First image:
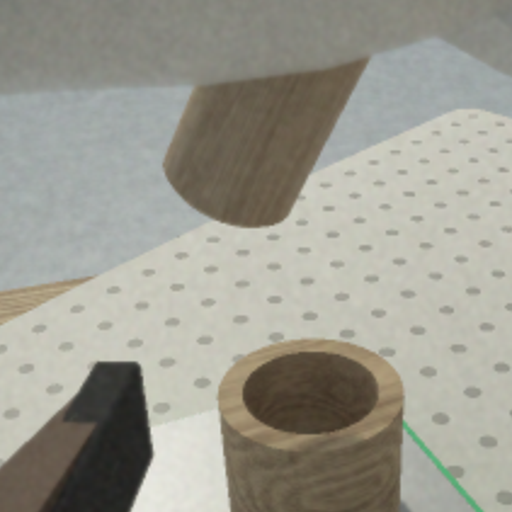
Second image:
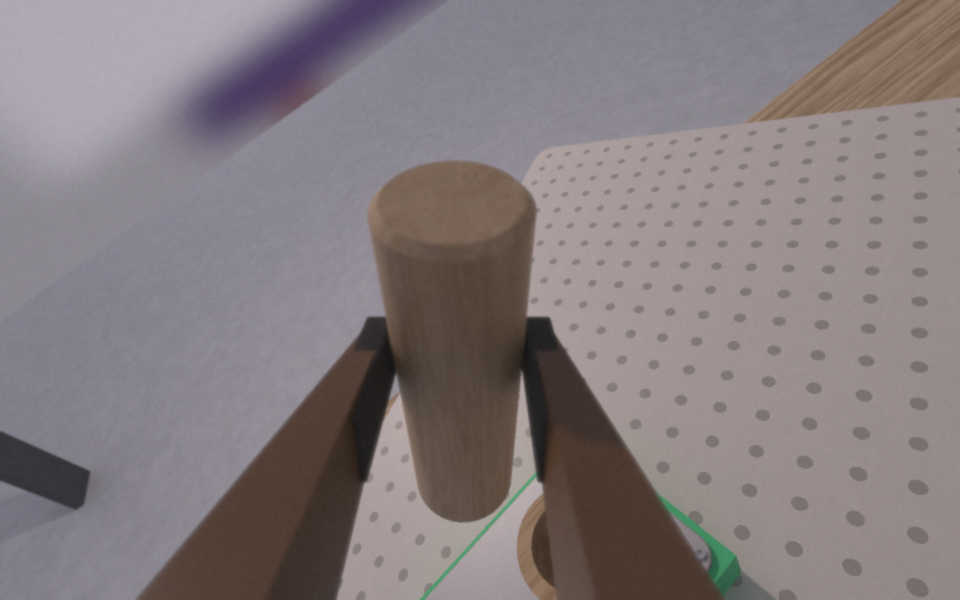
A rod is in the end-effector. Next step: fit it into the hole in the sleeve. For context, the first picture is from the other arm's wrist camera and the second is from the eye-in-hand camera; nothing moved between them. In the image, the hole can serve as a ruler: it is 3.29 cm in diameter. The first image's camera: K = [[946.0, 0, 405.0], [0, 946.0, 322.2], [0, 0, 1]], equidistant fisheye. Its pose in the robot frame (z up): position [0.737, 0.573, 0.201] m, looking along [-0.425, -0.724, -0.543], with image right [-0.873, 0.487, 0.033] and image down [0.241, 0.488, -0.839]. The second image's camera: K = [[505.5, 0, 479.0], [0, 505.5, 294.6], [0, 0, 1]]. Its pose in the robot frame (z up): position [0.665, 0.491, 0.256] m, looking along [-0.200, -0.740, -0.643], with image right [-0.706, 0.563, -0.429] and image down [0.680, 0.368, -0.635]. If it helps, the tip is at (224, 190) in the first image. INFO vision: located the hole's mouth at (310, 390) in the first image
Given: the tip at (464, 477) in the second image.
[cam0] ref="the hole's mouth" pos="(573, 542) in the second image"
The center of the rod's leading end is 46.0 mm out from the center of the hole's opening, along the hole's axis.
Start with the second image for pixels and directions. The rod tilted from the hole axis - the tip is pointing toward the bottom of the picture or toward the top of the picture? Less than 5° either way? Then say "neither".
neither
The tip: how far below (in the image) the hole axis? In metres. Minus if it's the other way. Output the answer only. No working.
-0.0098
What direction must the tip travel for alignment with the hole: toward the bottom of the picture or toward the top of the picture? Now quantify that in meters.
Down, 0.0098 m
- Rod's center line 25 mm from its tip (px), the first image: (267, 98)
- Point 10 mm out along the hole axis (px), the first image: (309, 356)
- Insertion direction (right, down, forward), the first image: [-0.03, 0.84, 0.54]
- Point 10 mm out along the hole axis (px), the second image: (564, 533)
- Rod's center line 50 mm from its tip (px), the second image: (460, 389)
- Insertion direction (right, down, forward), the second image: [0.43, 0.63, 0.64]
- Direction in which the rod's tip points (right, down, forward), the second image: [0.00, 0.72, 0.70]
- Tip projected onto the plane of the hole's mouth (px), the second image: (516, 524)
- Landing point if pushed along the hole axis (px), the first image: (236, 356)
